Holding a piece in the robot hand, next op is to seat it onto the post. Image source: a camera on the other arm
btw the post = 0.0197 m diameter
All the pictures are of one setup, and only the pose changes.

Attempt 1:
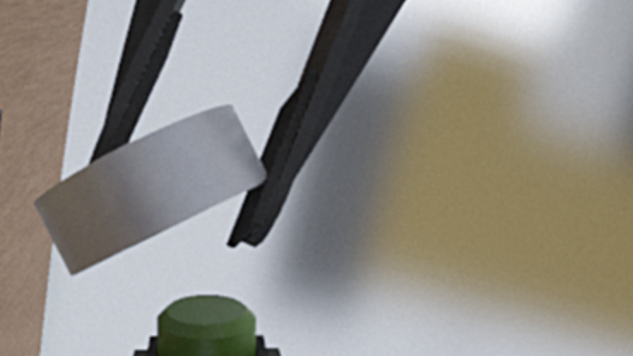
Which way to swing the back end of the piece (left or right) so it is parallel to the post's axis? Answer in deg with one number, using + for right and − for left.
25

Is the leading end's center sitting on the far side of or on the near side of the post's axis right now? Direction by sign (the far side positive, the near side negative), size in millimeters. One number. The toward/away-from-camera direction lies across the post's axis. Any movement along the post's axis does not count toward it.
0.1

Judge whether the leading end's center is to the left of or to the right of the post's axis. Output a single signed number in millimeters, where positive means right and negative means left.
-6.6
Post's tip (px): [206, 308]

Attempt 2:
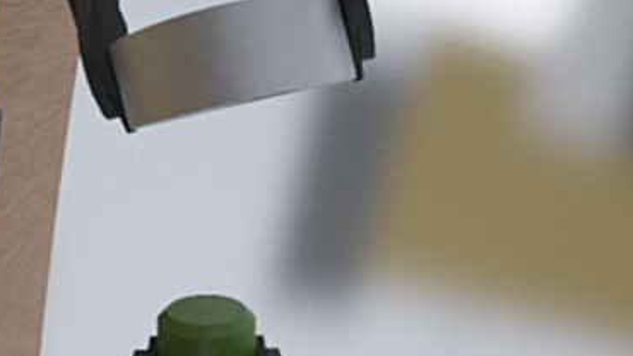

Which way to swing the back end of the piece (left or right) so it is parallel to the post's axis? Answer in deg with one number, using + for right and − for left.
13

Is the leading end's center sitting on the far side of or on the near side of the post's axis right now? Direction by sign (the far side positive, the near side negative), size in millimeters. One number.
0.0

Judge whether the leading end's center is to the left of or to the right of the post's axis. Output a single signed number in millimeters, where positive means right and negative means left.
7.1
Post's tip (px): [206, 308]

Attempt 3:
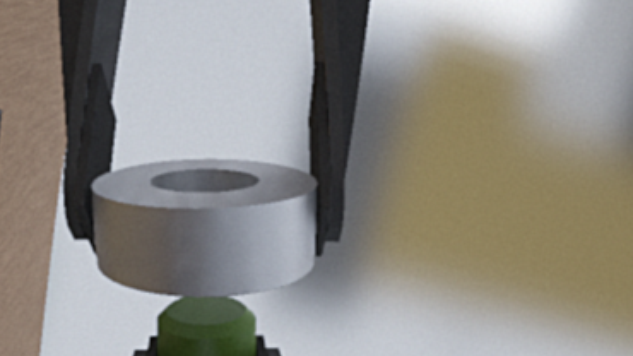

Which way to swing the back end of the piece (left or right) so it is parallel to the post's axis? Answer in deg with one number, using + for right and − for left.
0

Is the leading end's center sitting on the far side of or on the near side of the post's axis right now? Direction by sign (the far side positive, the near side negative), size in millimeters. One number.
0.0

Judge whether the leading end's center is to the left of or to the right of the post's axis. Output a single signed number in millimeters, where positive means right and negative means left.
0.0
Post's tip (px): [206, 308]

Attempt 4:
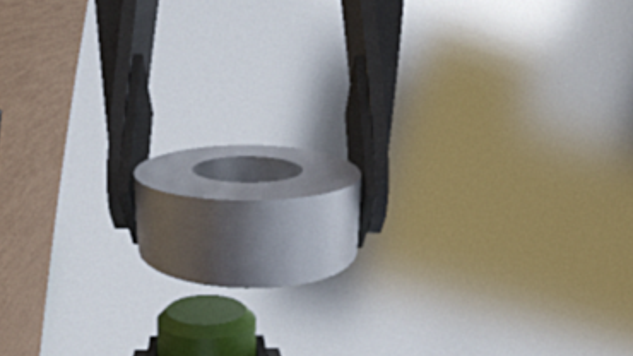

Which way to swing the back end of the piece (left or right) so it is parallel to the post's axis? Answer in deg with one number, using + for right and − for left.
0

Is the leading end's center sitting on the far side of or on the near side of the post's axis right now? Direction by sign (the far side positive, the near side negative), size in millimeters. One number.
0.4

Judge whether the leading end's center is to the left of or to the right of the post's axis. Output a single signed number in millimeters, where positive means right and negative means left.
8.0
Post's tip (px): [206, 308]

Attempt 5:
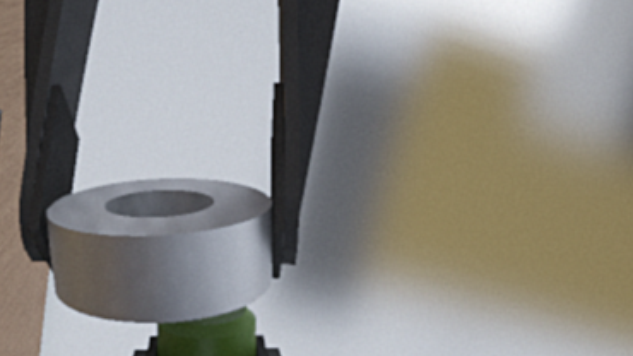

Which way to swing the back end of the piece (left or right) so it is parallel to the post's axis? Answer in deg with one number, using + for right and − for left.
1

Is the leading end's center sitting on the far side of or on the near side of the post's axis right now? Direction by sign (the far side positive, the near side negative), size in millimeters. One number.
-1.2

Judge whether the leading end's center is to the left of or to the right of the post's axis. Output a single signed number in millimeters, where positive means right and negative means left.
-8.2
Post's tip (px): [206, 308]

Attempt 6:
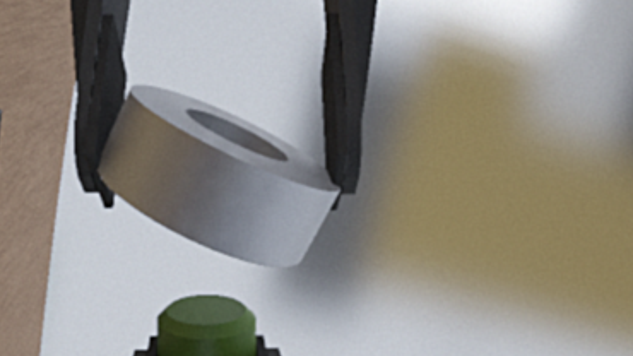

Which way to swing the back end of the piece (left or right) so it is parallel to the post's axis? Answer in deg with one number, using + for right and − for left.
-26

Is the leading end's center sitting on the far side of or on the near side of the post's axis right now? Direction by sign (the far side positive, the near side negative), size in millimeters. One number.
-1.6

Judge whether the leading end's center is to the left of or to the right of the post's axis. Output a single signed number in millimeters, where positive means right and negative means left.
-0.7
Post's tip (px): [206, 308]

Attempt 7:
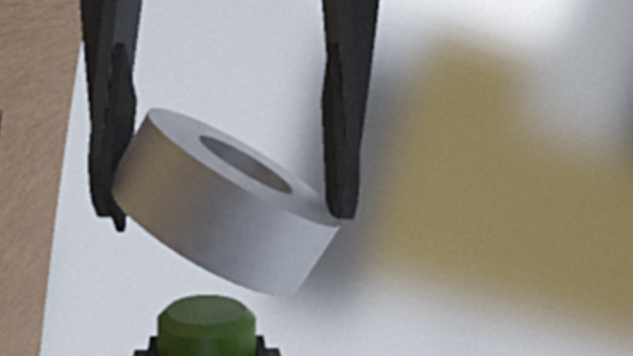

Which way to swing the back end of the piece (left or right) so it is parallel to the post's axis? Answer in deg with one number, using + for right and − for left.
-30

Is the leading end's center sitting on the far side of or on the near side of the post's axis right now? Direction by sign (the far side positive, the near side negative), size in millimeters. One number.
1.8

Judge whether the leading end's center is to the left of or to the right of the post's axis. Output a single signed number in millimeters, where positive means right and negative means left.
0.2
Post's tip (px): [206, 308]

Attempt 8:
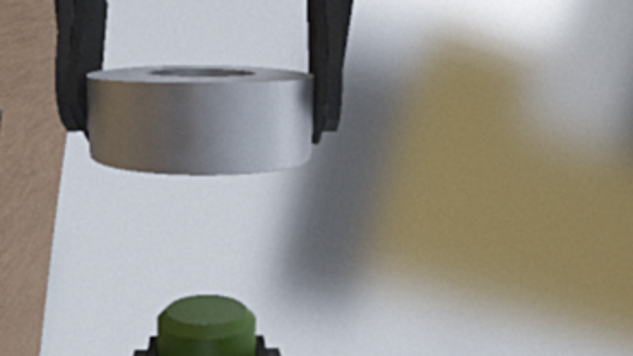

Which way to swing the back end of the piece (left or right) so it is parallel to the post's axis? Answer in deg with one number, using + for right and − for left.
-1

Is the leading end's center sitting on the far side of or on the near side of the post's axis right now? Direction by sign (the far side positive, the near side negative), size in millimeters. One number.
4.2

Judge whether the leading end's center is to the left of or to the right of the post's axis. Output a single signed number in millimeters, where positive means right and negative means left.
-0.7
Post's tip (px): [206, 308]
